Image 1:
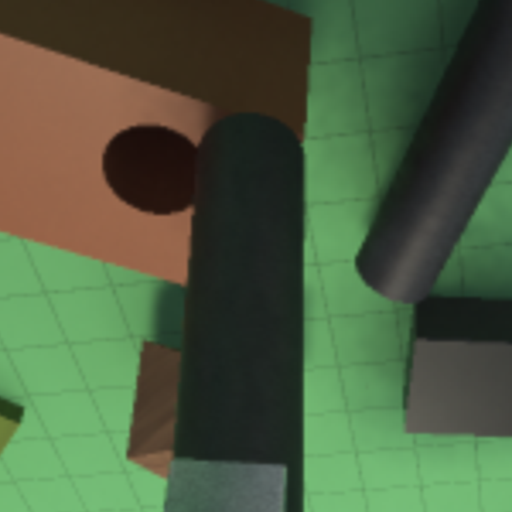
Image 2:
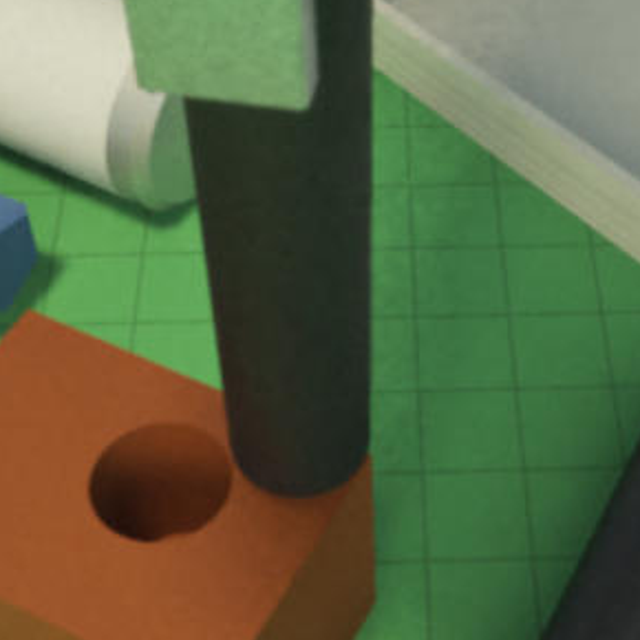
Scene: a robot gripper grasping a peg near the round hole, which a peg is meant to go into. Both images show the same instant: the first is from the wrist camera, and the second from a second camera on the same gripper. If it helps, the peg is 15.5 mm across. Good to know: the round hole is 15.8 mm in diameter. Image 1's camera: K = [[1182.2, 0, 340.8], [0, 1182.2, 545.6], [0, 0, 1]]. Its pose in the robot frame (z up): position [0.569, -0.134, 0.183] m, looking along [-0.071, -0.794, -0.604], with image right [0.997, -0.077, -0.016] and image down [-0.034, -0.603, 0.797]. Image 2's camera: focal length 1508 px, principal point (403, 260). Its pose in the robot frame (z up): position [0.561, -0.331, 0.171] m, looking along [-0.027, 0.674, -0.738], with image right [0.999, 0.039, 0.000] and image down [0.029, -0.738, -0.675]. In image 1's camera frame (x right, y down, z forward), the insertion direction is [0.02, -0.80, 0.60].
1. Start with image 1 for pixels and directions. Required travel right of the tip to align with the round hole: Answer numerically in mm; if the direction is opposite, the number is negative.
-13.4

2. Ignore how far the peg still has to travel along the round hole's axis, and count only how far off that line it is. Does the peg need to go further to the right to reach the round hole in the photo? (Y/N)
N

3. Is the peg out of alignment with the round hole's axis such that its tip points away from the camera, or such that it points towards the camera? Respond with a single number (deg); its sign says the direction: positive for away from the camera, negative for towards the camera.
-4

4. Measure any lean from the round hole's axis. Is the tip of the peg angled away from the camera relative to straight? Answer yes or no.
no

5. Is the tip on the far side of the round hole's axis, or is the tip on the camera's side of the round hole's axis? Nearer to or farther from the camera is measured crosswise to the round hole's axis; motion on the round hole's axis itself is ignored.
camera's side

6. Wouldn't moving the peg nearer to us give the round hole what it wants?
No

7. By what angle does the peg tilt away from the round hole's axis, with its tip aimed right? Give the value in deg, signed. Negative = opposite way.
-2

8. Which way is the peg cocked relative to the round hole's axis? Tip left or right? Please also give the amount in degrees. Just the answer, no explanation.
left, 2 degrees
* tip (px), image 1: (251, 158)
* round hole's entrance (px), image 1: (155, 171)
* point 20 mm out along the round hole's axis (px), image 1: (139, 258)
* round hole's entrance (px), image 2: (160, 480)
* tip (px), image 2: (300, 435)
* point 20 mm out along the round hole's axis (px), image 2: (137, 367)
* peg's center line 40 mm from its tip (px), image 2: (284, 197)
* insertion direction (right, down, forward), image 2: [0.00, 0.67, 0.74]
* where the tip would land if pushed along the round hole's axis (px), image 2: (301, 456)
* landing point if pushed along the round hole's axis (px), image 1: (252, 142)
